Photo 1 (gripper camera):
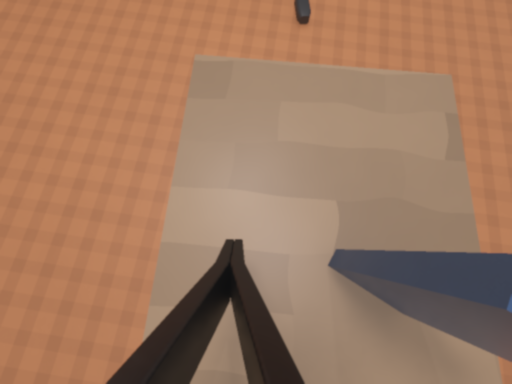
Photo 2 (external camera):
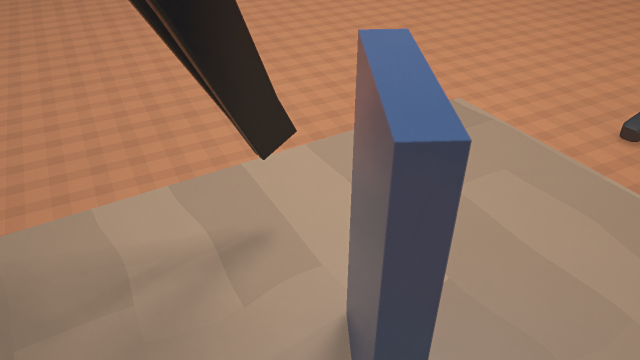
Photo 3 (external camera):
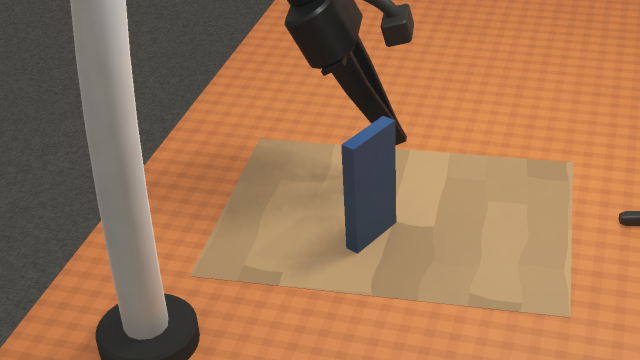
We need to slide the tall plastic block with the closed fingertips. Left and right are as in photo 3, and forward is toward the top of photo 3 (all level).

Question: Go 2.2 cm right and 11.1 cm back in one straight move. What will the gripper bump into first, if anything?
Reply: The tall plastic block
